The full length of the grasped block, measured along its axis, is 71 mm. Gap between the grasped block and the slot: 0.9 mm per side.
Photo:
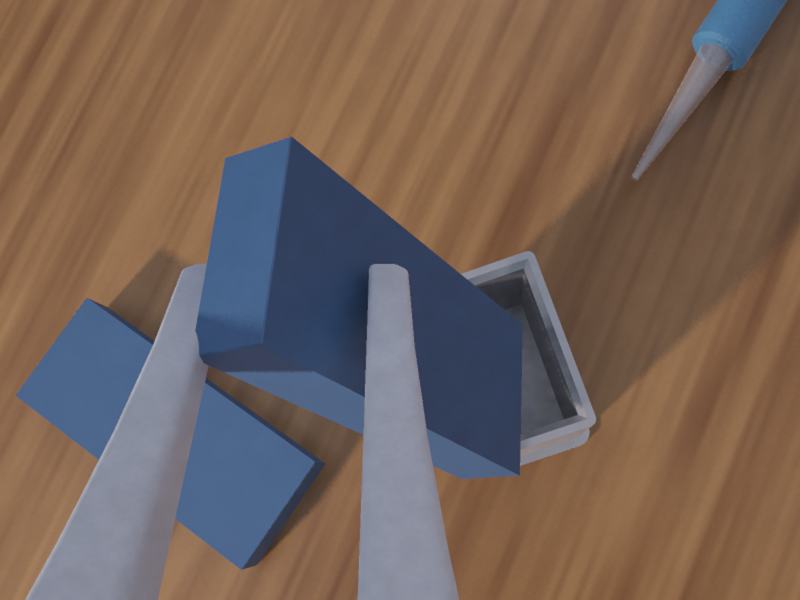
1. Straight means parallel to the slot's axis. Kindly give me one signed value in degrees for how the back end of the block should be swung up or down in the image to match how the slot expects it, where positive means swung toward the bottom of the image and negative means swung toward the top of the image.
+12°

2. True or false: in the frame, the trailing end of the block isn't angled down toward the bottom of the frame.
True

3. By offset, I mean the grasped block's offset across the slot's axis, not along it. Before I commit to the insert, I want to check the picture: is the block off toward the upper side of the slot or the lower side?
It's off toward the lower side in the picture.

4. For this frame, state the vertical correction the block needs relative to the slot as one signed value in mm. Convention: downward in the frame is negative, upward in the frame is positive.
+10.5 mm

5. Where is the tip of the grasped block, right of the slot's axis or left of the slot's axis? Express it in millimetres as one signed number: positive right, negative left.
-4.9

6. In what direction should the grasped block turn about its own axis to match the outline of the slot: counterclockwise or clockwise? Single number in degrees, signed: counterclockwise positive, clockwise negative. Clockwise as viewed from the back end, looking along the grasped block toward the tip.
18

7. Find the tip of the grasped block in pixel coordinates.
[493, 400]

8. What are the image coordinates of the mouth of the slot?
[517, 350]

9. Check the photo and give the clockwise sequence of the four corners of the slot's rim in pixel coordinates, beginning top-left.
[459, 289], [523, 266], [578, 414], [511, 436]

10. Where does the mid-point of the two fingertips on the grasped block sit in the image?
[296, 278]

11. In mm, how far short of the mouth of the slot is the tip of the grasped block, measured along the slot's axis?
Hard to tell when looking along the axis: probably 3 to 22 mm. A look from the side would help.

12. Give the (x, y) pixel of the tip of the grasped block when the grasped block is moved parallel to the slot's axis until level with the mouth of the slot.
[493, 403]
